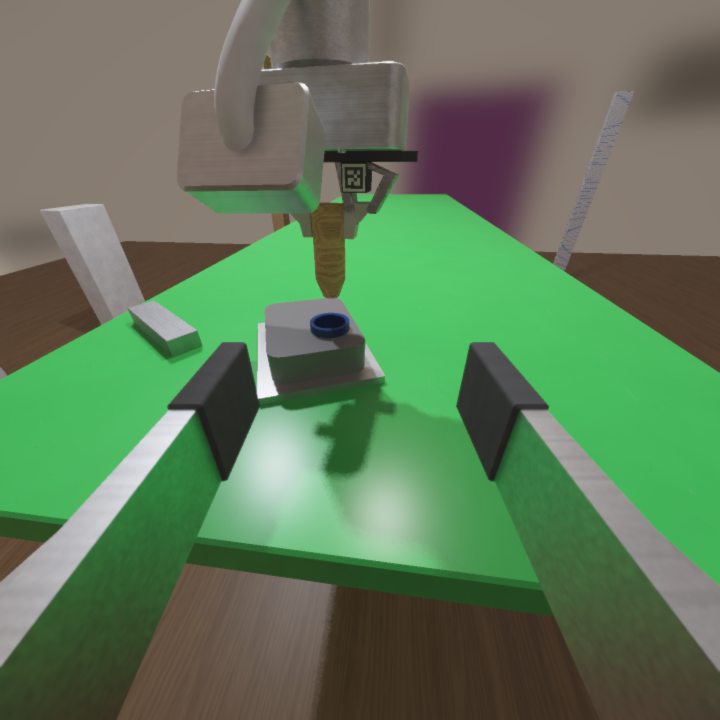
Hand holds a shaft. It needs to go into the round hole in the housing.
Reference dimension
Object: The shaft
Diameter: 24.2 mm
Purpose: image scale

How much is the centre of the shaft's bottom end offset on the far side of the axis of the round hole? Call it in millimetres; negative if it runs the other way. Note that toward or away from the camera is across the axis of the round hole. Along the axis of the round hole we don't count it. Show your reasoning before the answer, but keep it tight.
Bottom at (331,295), round hole at (329,321)
Gap along the axis ≈ 19.7 mm
Pushed straight in, it lands at (332,317)
Its miss has a component of 3.5 px away from the camera
Scale that way ≈ 0.51 px/mm
Offset = 3.5 / 0.51 = 6.9 mm
So: 6.9
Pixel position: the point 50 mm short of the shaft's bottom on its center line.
(328,230)
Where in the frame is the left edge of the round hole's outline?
(313,321)
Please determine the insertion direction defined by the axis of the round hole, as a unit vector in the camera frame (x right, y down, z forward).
[0.00, 0.84, 0.55]
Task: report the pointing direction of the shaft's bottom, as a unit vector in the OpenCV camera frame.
[-0.01, 0.85, 0.53]
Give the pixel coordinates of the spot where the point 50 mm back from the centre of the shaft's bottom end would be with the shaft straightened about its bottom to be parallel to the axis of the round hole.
(327,231)
